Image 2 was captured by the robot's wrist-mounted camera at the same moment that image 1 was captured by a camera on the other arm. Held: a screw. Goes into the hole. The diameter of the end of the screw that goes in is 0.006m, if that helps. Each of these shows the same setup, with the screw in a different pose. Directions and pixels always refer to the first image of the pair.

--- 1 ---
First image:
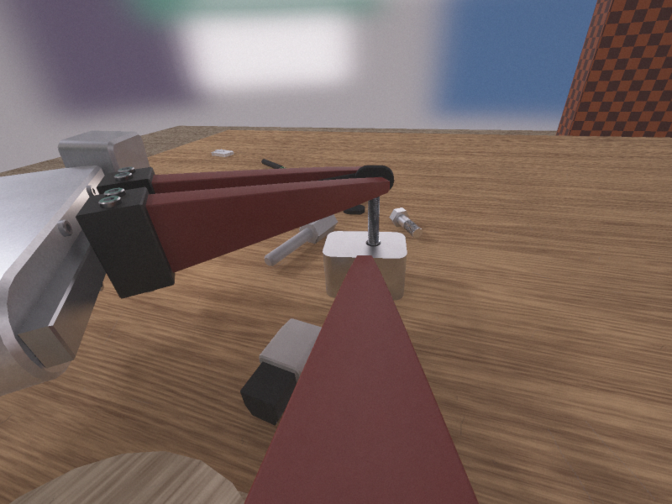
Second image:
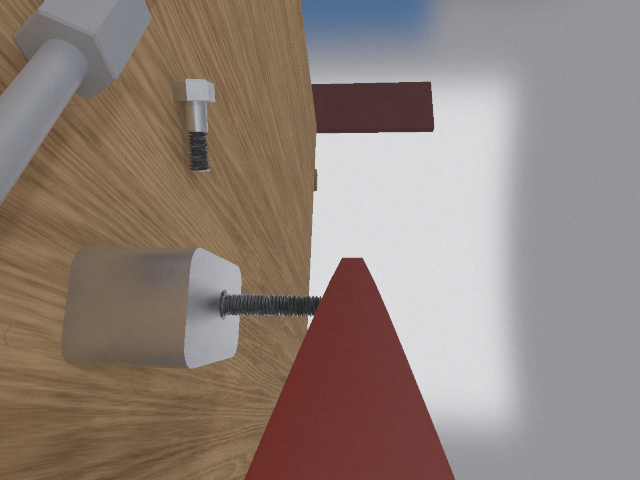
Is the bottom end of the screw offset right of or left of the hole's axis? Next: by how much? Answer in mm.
0.0 mm
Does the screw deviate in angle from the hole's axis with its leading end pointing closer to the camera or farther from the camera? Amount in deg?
0 deg
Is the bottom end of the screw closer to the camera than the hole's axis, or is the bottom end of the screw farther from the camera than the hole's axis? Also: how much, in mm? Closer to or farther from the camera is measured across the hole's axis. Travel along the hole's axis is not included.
0.0 mm
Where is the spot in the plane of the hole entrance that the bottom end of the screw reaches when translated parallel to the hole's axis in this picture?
[373, 242]

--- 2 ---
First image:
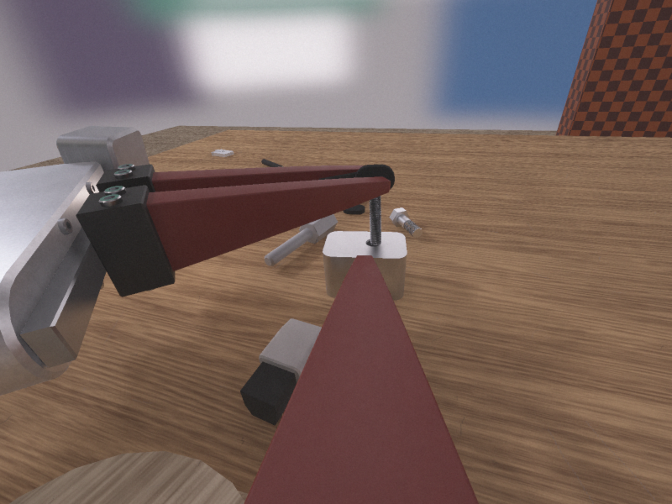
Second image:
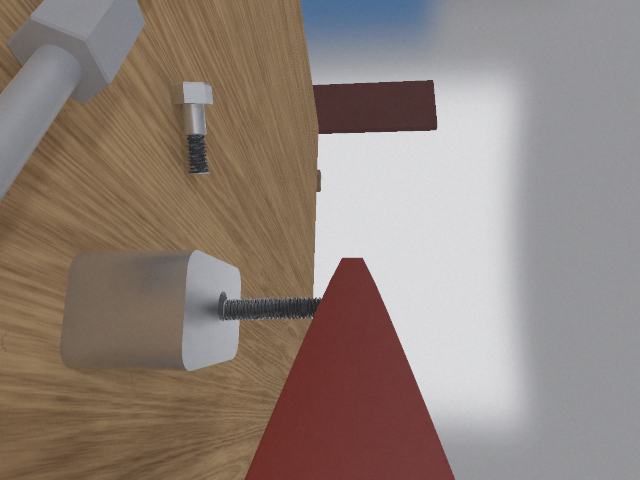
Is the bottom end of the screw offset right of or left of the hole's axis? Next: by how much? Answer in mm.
right, 1.3 mm
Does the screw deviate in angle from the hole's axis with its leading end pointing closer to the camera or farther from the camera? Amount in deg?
closer, 2 deg
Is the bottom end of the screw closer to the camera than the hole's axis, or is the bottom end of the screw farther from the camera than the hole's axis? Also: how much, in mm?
closer, 0.9 mm
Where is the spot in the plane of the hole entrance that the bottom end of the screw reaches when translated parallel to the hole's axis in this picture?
[375, 243]

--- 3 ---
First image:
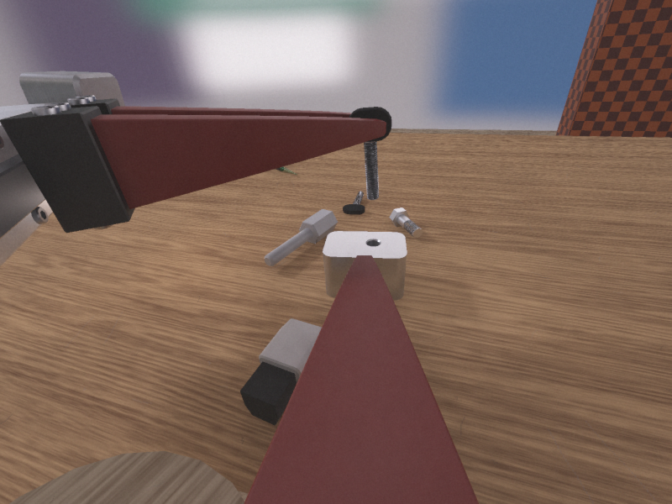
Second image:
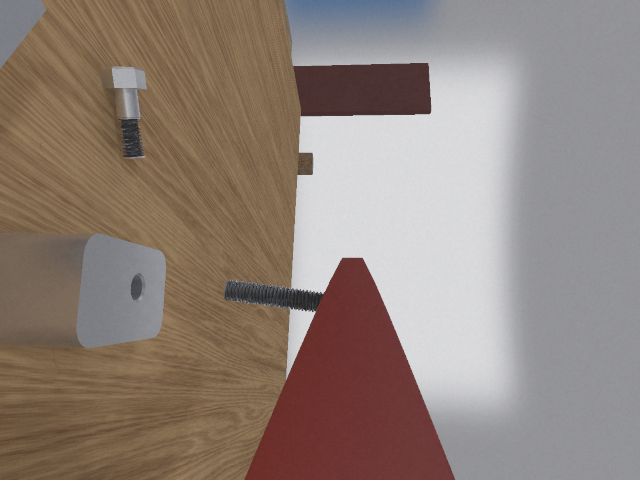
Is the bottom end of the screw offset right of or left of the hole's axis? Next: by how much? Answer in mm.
left, 0.4 mm
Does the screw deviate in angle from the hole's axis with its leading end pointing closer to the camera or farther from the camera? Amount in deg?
farther, 7 deg
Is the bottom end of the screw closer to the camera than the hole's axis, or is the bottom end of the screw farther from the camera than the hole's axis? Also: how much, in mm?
closer, 0.2 mm
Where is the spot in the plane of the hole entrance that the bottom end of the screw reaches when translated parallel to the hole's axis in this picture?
[372, 242]

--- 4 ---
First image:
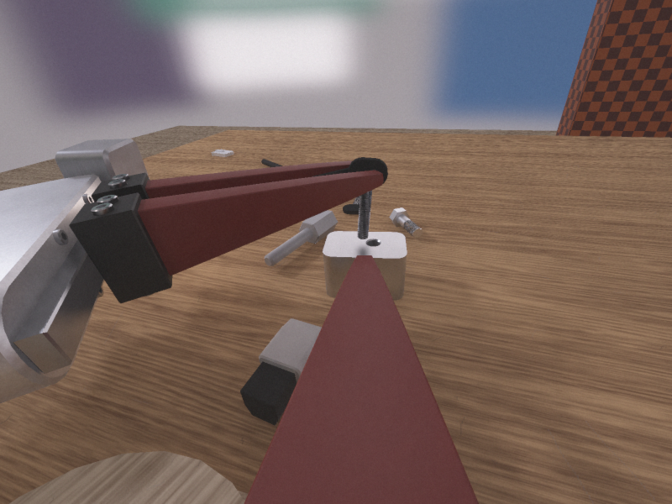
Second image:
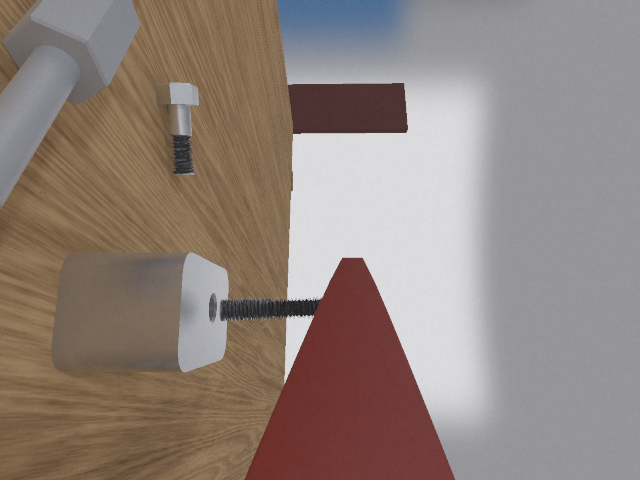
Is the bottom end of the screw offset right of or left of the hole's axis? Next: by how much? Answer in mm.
left, 5.7 mm
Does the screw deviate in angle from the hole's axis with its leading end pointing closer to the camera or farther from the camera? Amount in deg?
closer, 1 deg
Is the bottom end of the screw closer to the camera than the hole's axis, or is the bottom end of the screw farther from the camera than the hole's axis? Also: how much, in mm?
closer, 0.5 mm
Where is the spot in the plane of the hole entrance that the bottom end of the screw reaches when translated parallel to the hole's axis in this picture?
[362, 243]
